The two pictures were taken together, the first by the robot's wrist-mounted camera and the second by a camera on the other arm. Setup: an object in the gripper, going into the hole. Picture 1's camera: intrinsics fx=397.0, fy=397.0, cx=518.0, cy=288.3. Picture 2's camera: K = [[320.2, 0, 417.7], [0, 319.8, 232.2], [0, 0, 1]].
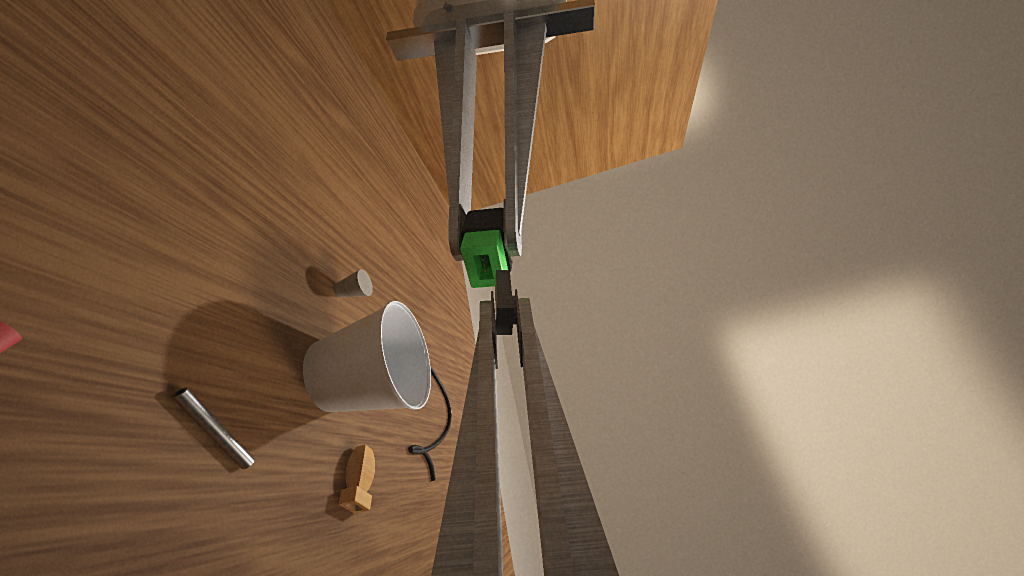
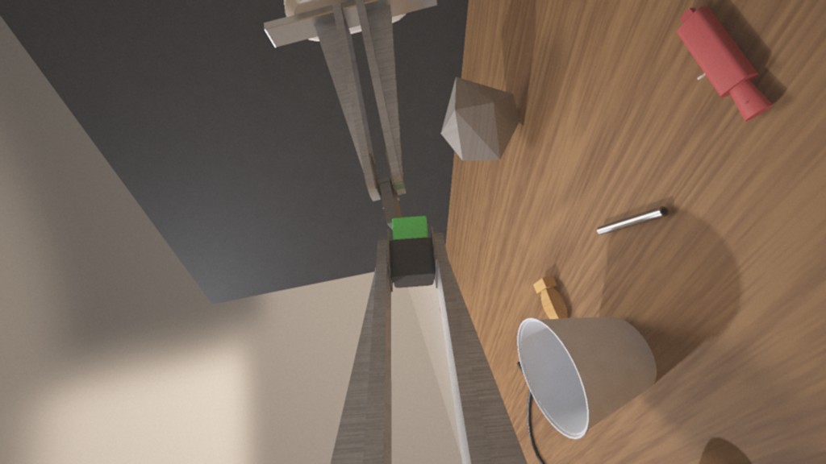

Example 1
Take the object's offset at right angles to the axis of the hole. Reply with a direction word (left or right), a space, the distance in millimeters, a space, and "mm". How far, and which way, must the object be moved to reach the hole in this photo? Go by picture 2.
right 6 mm
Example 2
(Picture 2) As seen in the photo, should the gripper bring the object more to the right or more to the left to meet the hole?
It should bring it more to the right.
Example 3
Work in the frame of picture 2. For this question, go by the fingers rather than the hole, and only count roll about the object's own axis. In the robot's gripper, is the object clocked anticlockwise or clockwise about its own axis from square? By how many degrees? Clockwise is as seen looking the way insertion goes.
clockwise, 6 degrees
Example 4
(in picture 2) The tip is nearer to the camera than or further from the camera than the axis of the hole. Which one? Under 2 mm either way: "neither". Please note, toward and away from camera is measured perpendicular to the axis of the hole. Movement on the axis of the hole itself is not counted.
further
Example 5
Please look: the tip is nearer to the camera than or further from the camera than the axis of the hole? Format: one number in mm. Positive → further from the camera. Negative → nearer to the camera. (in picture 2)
5
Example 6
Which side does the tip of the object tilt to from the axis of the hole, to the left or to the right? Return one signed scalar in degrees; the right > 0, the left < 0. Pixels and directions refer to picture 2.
8
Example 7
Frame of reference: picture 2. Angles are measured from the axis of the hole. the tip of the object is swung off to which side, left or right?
right
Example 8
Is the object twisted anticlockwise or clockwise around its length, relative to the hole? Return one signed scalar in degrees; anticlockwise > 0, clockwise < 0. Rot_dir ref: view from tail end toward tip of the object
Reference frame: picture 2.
-12
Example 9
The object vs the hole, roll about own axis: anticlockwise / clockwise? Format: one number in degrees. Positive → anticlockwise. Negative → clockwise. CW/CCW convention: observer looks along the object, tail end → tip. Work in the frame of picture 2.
-12
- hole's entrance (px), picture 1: [483, 267]
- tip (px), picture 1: [502, 281]
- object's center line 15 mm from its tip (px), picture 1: [503, 308]
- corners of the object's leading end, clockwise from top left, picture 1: [495, 269], [509, 269], [508, 292], [494, 292]
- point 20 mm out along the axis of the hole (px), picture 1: [475, 304]
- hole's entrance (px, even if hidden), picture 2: [409, 225]
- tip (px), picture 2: [395, 226]
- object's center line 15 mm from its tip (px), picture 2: [389, 196]
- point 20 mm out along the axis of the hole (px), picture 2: [406, 184]
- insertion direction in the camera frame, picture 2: [0.08, 0.93, -0.36]
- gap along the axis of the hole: 2 mm
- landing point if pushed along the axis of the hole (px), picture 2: [395, 231]
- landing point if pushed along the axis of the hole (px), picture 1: [502, 277]
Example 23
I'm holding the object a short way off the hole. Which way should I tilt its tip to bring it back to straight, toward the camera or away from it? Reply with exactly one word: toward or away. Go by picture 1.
toward
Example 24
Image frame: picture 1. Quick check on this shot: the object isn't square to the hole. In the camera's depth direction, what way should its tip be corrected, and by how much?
Toward the camera, 2°
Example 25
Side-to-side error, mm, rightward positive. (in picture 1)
8 mm
